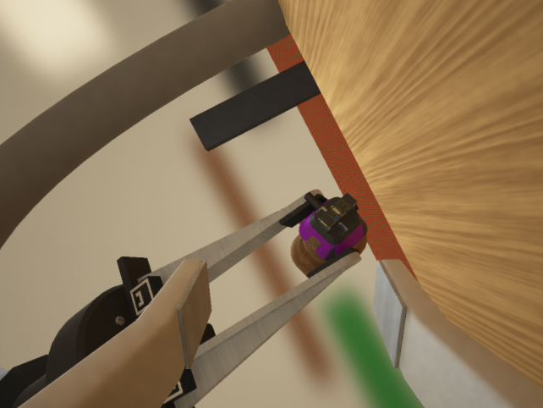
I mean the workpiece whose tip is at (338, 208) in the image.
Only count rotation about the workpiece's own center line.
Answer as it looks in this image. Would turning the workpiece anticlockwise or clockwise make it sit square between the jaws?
clockwise
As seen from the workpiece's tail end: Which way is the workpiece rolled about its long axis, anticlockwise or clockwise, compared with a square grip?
clockwise
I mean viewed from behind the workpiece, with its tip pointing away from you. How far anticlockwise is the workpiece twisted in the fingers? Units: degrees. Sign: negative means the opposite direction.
-17
